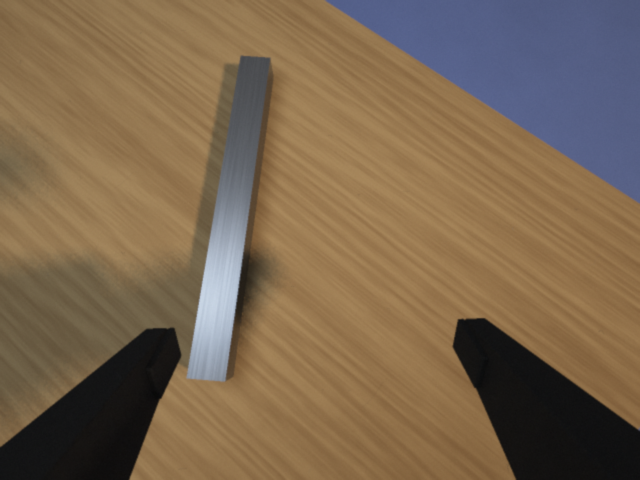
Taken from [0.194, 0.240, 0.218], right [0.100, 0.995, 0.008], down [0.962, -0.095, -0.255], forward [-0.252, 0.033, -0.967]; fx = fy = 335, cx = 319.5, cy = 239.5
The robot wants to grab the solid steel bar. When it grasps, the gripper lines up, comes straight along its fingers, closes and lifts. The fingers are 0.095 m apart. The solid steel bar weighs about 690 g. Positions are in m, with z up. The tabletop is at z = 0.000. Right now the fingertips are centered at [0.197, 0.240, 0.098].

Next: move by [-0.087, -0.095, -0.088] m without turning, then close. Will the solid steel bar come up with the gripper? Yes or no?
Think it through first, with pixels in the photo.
Open fingertips: [86, 213] and [232, 209]
Their height above the table: 0.009 m
Way in: a finger hits the solid steel bar at [231, 227].
Answer: No

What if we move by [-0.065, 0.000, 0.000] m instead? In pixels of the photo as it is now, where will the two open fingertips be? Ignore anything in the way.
[179, 169] and [421, 163]

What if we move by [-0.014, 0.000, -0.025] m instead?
[202, 304] and [425, 297]
